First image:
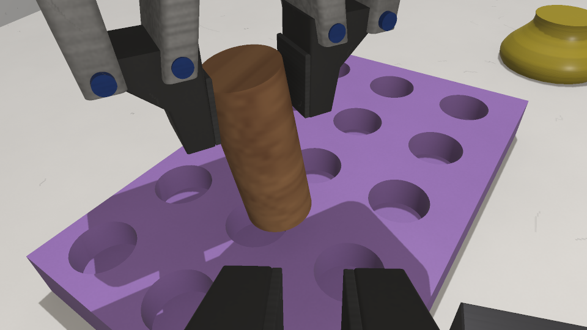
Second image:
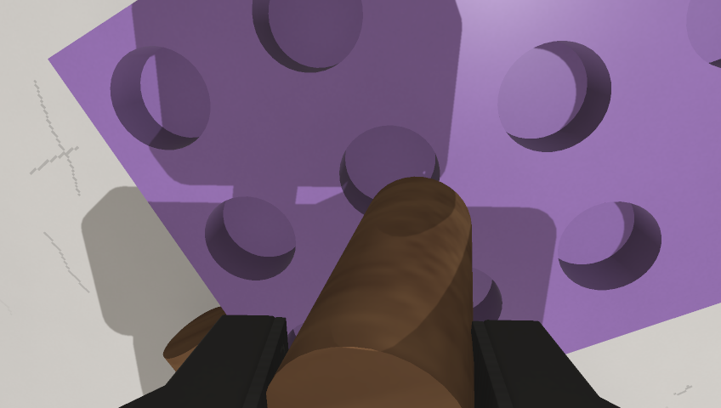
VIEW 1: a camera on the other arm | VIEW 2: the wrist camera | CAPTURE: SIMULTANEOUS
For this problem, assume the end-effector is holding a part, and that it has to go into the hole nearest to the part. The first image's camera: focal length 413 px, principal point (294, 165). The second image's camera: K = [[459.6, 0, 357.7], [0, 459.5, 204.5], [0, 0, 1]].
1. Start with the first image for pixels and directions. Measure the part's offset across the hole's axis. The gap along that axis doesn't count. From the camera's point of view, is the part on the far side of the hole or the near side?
The near side
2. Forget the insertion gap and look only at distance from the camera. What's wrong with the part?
Too close to the camera.
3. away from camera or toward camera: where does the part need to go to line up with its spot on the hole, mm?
away from camera, 4.8 mm
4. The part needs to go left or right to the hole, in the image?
Left
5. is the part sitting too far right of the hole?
yes
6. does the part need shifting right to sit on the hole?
no
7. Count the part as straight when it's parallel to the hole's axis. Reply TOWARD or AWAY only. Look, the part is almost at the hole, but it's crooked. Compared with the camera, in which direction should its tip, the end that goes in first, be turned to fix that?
TOWARD
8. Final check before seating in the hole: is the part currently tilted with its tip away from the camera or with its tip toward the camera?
It is tilted with its tip 2.9° away from the camera.
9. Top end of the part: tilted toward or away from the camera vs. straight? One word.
toward
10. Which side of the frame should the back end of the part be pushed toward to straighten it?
Right
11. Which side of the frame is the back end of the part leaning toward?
Left
